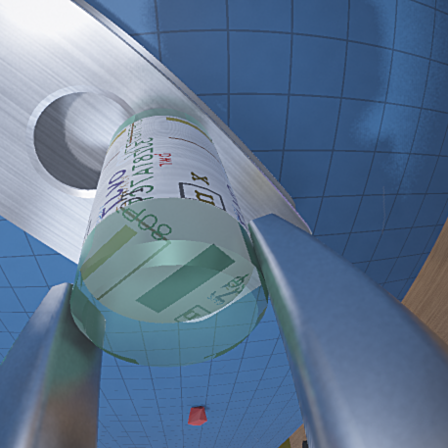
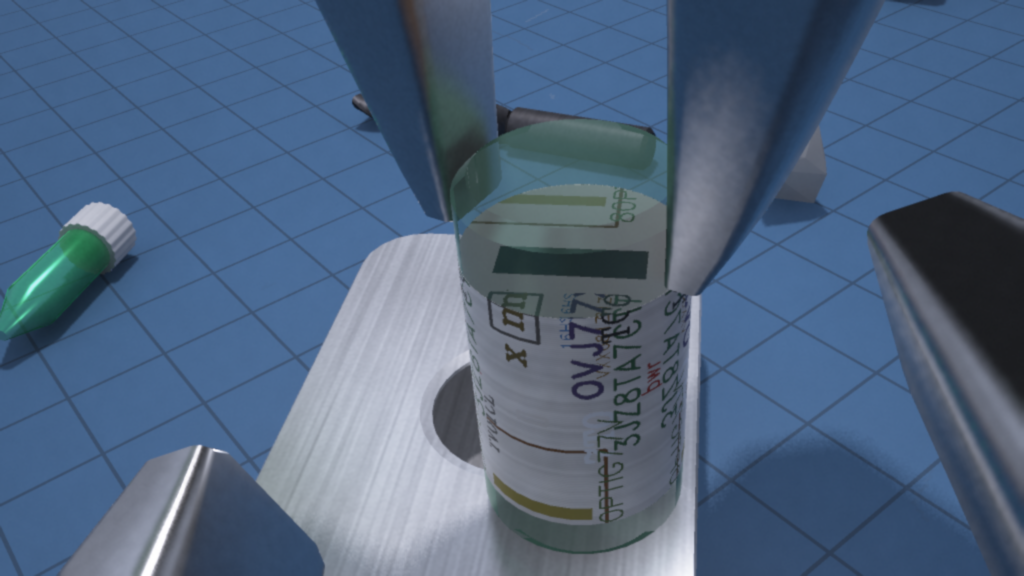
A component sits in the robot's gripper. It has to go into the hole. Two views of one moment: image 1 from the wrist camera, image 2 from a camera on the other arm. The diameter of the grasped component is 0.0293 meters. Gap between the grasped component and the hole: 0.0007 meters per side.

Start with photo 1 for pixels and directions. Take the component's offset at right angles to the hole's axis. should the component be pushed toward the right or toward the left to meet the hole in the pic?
toward the left
